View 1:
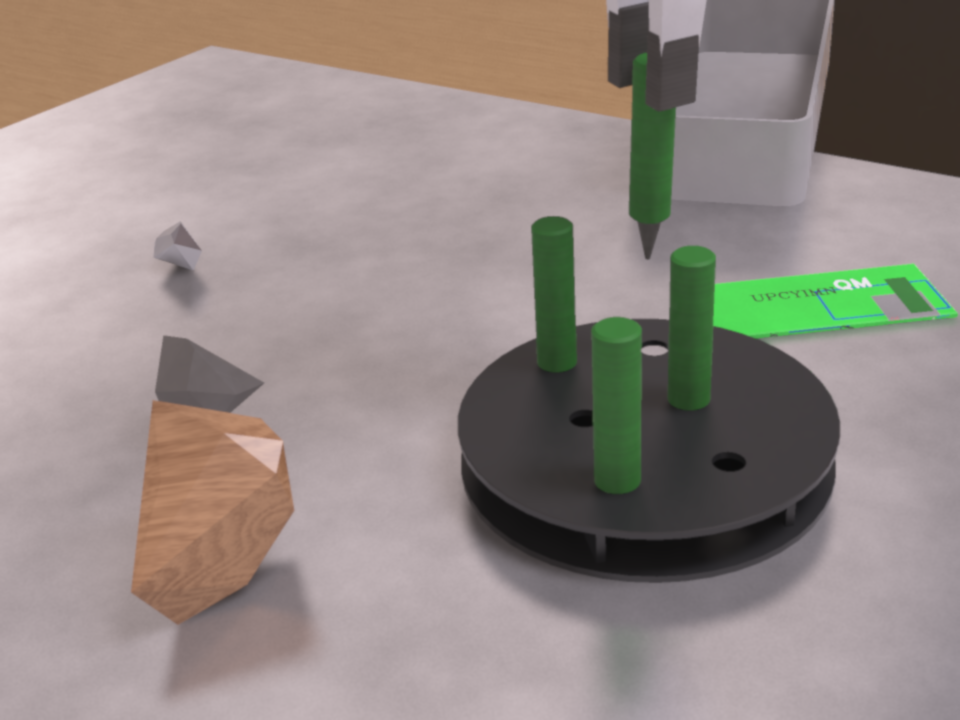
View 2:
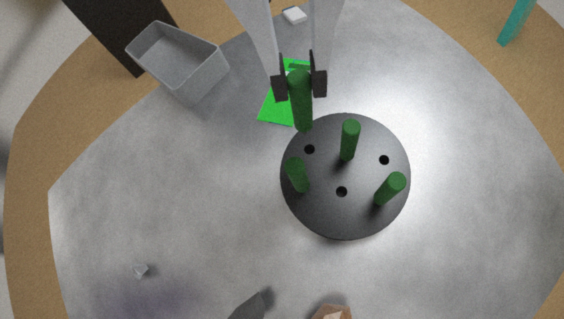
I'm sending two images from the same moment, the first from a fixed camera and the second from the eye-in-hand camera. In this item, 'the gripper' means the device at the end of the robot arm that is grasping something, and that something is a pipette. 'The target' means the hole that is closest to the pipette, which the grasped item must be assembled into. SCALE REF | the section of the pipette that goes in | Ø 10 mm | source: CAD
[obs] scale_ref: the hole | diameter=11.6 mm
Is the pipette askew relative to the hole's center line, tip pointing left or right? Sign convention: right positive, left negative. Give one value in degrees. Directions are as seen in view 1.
-2

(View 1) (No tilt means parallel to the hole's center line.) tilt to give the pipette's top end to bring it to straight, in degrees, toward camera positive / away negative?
-3°

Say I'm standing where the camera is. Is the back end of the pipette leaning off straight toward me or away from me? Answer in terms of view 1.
Toward

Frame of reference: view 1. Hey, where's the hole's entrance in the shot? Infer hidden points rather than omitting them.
(654, 347)

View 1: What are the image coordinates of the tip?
(647, 258)

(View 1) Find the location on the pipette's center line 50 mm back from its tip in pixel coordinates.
(652, 135)

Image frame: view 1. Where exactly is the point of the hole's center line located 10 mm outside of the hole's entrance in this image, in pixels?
(654, 325)

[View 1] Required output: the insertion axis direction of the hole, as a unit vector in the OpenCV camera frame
[0.06, 0.85, 0.52]

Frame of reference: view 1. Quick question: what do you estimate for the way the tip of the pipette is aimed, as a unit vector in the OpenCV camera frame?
[0.04, 0.83, 0.56]

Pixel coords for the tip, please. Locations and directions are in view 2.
(304, 134)

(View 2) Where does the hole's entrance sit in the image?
(309, 149)

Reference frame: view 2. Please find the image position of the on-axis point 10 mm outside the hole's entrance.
(308, 145)

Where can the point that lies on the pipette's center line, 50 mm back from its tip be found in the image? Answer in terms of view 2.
(301, 102)

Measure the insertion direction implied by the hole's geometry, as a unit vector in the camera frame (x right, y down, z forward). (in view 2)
[0.19, 0.35, 0.92]

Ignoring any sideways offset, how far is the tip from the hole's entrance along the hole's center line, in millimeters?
39 mm

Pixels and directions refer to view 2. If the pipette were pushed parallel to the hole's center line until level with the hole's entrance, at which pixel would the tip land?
(308, 151)

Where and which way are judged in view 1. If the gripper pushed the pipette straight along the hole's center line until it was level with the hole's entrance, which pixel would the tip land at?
(646, 348)

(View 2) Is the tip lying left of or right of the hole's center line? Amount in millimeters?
Left, 2 mm

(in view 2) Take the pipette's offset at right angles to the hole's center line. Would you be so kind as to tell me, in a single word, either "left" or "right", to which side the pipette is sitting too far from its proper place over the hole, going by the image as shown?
left

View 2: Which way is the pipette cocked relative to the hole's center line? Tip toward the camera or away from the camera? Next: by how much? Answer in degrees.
0 deg

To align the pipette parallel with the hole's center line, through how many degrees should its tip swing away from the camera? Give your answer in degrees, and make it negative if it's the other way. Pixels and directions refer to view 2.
0
